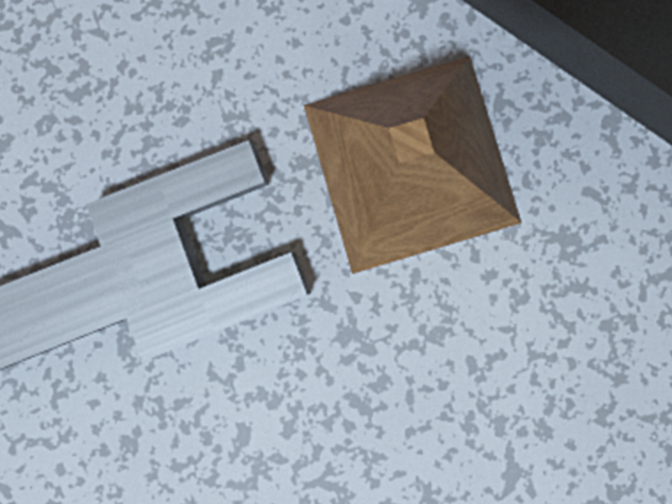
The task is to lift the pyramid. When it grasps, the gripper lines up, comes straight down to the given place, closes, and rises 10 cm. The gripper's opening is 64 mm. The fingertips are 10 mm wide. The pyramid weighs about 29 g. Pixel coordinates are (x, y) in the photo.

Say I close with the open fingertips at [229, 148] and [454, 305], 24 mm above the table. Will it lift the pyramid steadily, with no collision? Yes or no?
No
